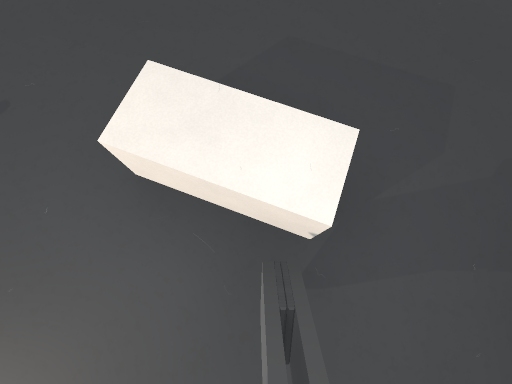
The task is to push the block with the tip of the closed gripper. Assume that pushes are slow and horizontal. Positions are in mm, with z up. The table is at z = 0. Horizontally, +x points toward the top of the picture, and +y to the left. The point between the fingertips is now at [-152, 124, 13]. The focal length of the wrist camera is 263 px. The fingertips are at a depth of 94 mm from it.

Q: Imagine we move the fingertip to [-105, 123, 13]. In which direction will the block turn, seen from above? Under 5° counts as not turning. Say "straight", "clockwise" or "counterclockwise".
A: counterclockwise

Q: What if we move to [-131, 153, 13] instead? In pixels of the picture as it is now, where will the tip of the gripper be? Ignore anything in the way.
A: [200, 226]

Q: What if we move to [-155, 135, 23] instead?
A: [249, 298]

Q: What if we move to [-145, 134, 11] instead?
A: [250, 264]

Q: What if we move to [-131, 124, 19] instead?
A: [278, 225]

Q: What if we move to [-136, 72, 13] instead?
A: [416, 242]
